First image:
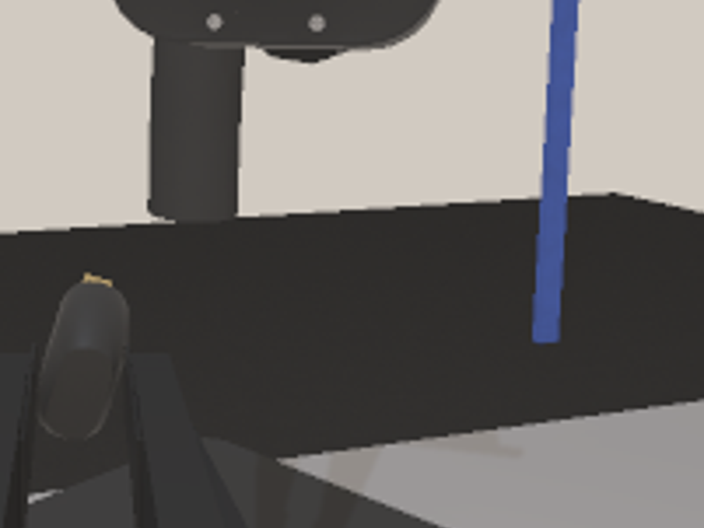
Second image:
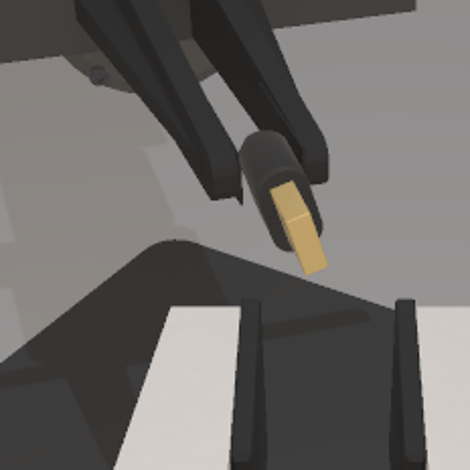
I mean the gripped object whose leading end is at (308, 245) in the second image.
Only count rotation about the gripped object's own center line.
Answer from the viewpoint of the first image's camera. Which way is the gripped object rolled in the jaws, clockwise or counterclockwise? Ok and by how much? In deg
Clockwise, 16.8°
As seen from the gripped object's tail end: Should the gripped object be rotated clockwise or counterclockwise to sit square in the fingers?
Counterclockwise
